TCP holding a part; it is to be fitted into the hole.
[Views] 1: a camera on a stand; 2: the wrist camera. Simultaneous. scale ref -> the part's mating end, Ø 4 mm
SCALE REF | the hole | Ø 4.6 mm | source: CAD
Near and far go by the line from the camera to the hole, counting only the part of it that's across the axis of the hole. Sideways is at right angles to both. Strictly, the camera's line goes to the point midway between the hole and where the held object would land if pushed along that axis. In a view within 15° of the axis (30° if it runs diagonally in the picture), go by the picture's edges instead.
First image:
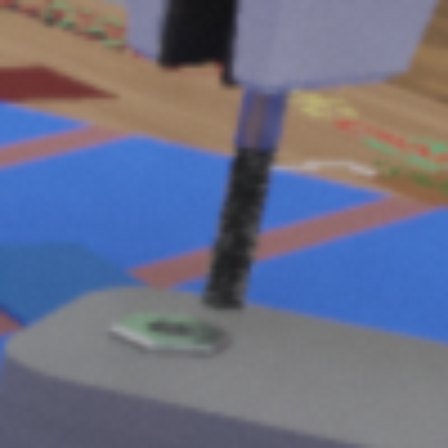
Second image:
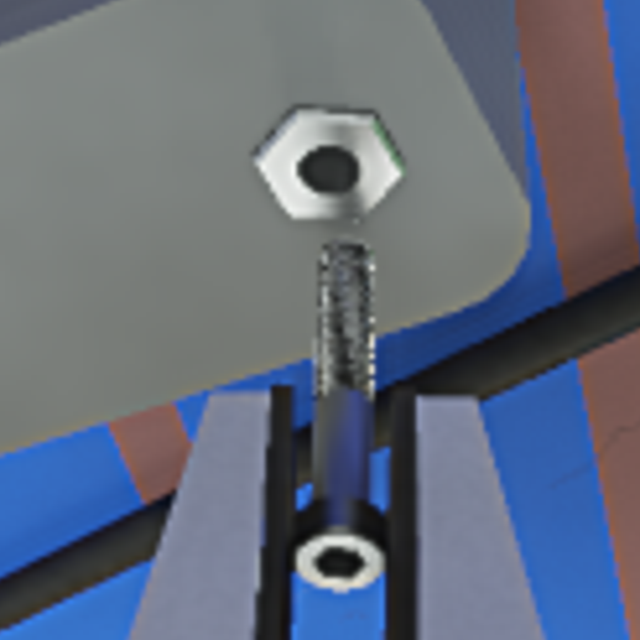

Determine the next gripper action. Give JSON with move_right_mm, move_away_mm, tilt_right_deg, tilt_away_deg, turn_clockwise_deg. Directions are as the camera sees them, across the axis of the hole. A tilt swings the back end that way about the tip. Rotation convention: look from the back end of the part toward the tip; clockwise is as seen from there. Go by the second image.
{"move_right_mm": -1.4, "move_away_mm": -7.1, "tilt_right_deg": 0, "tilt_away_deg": 0, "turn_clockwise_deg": 0}

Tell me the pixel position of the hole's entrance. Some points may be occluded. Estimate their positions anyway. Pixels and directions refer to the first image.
(172, 328)

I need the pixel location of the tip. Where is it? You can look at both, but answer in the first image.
(221, 306)

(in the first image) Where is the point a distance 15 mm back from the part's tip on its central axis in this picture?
(256, 142)

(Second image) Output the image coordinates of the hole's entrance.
(329, 170)

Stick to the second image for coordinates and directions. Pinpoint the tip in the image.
(346, 256)

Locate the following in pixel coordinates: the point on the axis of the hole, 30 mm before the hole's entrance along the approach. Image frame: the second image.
(318, 502)

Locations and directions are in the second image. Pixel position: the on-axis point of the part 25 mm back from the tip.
(340, 527)

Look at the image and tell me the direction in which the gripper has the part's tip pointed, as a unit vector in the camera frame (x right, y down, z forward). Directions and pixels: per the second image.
[0.01, -0.72, 0.69]

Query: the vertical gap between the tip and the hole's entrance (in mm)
1.0 mm

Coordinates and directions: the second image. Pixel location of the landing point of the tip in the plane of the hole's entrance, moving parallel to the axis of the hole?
(346, 247)

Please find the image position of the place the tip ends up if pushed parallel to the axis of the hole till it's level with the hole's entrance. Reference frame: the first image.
(219, 316)

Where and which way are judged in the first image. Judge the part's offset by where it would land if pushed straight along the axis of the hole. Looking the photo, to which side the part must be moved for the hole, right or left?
Left

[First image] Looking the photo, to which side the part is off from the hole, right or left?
Right
